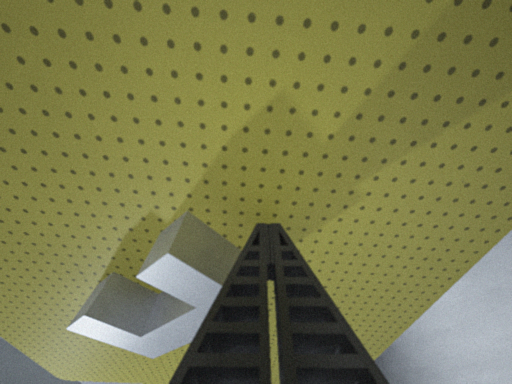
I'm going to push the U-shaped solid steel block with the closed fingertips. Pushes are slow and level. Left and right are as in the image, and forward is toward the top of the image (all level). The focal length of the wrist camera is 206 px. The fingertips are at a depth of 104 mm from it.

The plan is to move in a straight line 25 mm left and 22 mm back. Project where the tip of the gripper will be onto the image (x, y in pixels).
(223, 259)

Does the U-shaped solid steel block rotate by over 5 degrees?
No.

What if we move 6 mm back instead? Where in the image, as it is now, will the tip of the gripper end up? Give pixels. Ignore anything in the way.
(267, 239)
